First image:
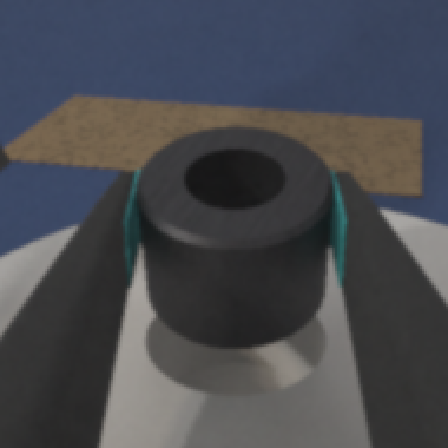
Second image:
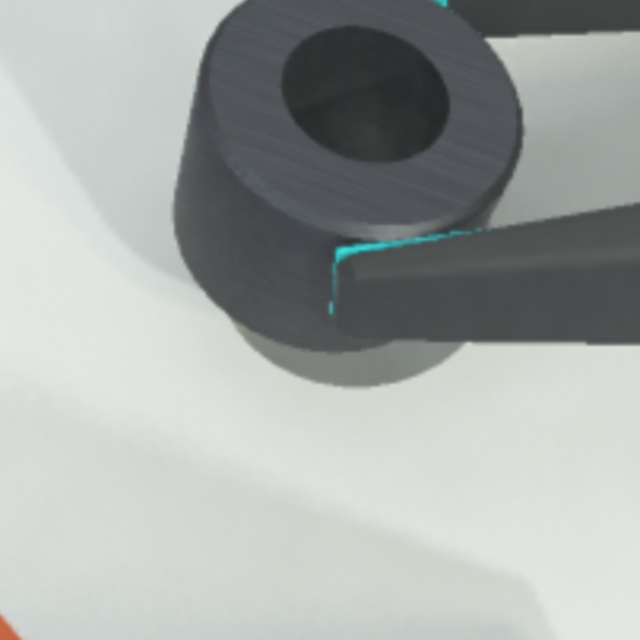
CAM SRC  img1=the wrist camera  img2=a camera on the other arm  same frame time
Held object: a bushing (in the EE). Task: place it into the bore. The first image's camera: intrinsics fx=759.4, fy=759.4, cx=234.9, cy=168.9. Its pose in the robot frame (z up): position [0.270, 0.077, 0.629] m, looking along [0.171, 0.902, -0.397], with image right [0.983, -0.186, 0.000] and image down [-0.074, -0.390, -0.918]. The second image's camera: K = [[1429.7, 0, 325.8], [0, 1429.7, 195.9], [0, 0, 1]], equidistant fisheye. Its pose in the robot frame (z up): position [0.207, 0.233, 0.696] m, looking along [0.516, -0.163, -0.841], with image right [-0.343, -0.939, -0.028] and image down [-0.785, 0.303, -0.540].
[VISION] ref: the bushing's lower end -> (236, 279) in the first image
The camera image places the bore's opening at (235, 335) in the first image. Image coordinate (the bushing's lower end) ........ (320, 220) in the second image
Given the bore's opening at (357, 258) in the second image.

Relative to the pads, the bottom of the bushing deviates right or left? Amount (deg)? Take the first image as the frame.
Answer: right, 1°
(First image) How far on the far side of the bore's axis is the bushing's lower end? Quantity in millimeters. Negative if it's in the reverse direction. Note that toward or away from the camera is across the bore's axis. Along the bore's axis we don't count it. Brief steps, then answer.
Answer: The first image: bottom at (236, 279), bore at (235, 335)
The second image: bottom at (320, 220), bore at (357, 258)
Let g be the gap along the axis, d the offset away from the first image's camera, and s the offset to the right in the first image
s ≈ 0.1 mm
In the first image it looks 11.0 mm out along the axis: 0.81 g + 0.58 d = 11.0
In the second image it looks -4.4 mm across the axis (right is positive): -0.99 d - 0.16 s = -4.4
Solving: g = 10.4 mm, d = 4.4 mm
=> 4.4
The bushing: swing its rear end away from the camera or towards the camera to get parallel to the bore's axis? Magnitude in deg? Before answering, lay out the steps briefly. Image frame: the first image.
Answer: Bottom at (236, 279)
20 mm back along its center line: (235, 201)
If it were straight, that would be at (236, 189)
The difference has a component of 10.2 px towards the camera
At about 2.28 px/mm, that's 10.2 / 2.28 = 4.5 mm
Its rear end leans asin(4.5 / 20) = 13° that way, so its bottom points away from the camera
=> away, 13°
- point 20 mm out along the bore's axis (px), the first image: (235, 248)
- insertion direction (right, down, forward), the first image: [0.00, 0.92, 0.40]
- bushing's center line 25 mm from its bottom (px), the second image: (365, 95)
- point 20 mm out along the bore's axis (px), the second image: (355, 171)
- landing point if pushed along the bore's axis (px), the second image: (322, 263)
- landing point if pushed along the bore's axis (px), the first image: (236, 322)
